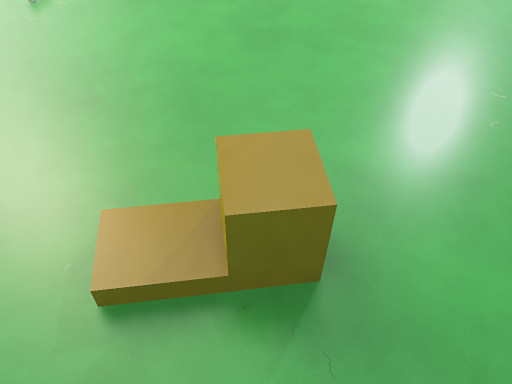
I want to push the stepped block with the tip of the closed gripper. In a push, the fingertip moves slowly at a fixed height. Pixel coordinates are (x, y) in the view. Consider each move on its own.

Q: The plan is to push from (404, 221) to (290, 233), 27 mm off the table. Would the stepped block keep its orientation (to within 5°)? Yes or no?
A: No

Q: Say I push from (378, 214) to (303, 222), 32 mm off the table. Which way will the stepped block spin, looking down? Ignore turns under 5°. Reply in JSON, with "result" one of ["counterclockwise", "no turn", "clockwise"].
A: {"result": "clockwise"}

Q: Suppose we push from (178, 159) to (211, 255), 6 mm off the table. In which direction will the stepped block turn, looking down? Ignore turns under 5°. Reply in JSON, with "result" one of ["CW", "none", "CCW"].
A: {"result": "CCW"}

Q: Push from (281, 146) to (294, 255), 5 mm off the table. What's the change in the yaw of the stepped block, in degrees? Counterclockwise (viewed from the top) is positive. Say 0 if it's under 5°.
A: -54

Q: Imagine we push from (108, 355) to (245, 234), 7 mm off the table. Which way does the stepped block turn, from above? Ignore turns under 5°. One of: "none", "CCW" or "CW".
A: CW

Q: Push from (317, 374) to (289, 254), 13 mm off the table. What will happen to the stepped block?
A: It slides, and turns counterclockwise by about 30° (seen from above).

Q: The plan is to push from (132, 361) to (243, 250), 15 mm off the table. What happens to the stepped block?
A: It slides, and turns counterclockwise by about 35° (seen from above).
